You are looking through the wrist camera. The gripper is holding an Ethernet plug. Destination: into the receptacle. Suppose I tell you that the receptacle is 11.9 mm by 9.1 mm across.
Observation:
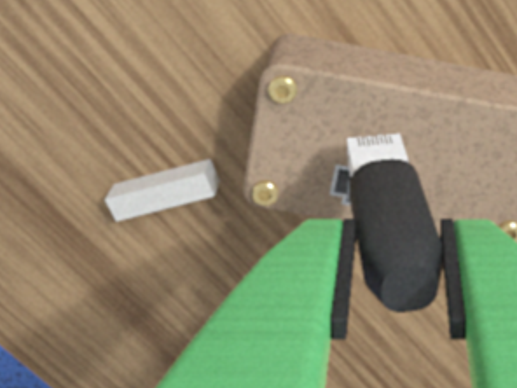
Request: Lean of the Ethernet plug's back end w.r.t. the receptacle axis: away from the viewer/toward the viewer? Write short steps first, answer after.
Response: Tip at (373, 148)
30 mm back along its center line: (395, 234)
If it were straight, that would be at (373, 231)
The difference has a component of 4.3 px away from the viewer
At about 4.48 px/mm, that's 4.3 / 4.48 = 1.0 mm
Its back end leans asin(1.0 / 30) = 2° that way, so its tip points toward the viewer
=> away
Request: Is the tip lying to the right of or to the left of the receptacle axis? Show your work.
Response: Tip at (373, 148), receptacle at (360, 184)
Gap along the axis ≈ 8.7 mm
Pushed straight in, it lands at (373, 129)
Its miss has a component of 12.3 px to the right
Scale that way ≈ 4.19 px/mm
Offset = 12.3 / 4.19 = 2.9 mm
=> right
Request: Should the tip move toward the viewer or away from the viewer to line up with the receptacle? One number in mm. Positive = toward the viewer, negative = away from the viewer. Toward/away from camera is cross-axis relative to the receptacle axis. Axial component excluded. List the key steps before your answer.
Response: Tip at (373, 148), receptacle at (360, 184)
Gap along the axis ≈ 8.7 mm
Pushed straight in, it lands at (373, 129)
Its miss has a component of 55.1 px toward the viewer
Scale that way ≈ 3.63 px/mm
Offset = 55.1 / 3.63 = 15.2 mm
=> -15.2
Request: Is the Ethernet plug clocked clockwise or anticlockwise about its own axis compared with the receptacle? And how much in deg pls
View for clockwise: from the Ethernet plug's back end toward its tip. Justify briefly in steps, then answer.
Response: Across its tip, its midline runs from (347, 150) to (399, 146)
Matched to the receptacle, that would run from (348, 145) to (398, 150)
So it's rolled about 12° anticlockwise
=> anticlockwise, 12°
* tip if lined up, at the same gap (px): (359, 205)
